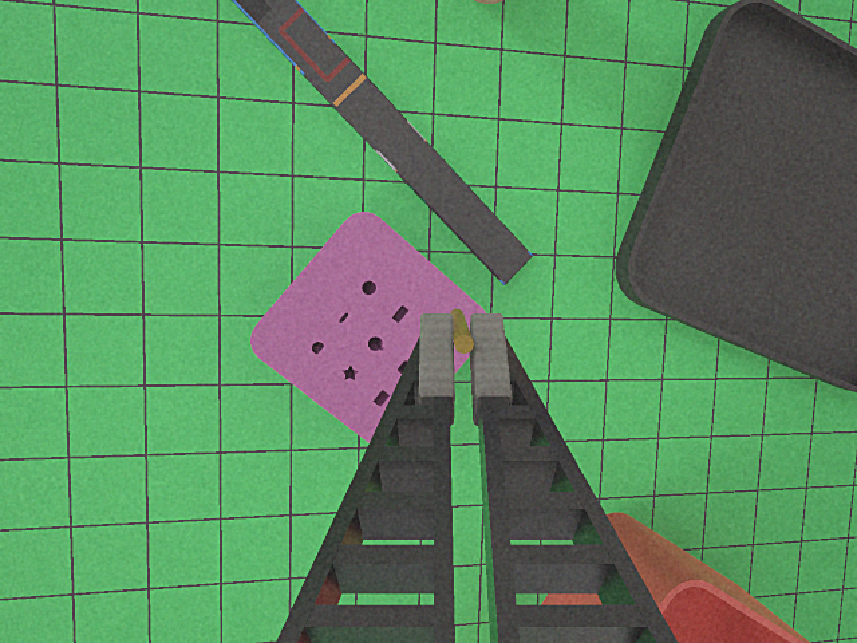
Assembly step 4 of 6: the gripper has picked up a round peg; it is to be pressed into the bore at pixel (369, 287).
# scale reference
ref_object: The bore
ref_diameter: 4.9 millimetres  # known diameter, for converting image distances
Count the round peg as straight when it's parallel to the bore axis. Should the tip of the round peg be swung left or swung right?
It should be swung left.
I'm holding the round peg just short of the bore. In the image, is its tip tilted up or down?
Up
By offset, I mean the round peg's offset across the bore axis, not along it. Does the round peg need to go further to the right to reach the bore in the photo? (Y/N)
N
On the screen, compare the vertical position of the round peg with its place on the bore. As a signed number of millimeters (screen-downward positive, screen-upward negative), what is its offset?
+6.1 mm
